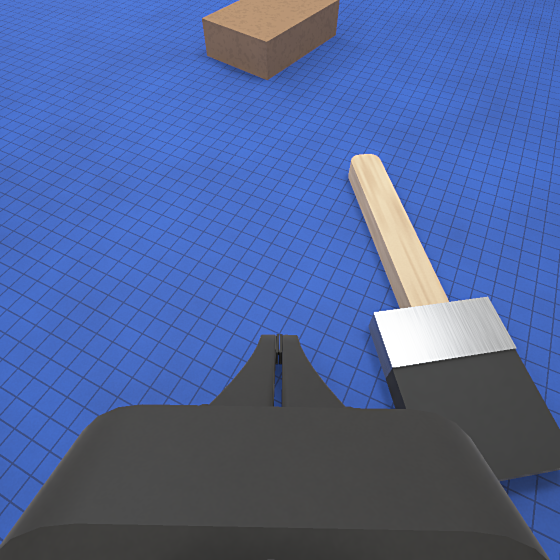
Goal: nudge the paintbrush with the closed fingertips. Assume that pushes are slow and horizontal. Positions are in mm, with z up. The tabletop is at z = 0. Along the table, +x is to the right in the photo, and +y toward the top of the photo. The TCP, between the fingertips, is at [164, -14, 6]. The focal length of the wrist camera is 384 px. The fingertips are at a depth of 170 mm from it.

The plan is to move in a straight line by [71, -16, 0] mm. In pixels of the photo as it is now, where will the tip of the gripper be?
[447, 374]

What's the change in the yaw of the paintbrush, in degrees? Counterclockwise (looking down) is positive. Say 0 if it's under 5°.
18

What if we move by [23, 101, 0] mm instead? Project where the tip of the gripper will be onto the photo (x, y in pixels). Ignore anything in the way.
[317, 186]

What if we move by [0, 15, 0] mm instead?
[279, 311]
